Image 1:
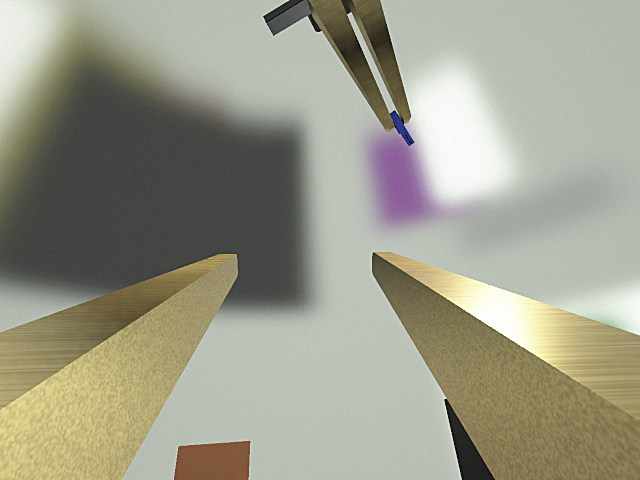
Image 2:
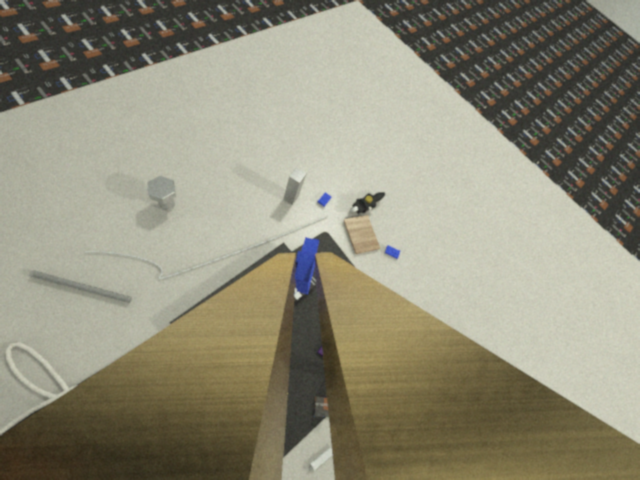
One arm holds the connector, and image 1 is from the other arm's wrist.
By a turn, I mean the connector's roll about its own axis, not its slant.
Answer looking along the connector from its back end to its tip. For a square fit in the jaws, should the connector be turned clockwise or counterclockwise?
counterclockwise
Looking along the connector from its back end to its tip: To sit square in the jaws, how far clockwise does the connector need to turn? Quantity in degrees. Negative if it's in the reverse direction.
-15
